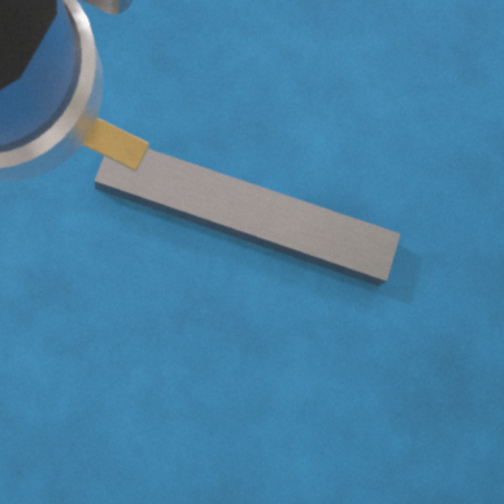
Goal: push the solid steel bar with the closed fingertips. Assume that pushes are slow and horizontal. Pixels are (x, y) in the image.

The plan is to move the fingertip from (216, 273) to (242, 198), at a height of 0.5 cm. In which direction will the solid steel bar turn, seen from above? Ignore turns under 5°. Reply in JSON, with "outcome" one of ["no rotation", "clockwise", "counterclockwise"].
{"outcome": "clockwise"}
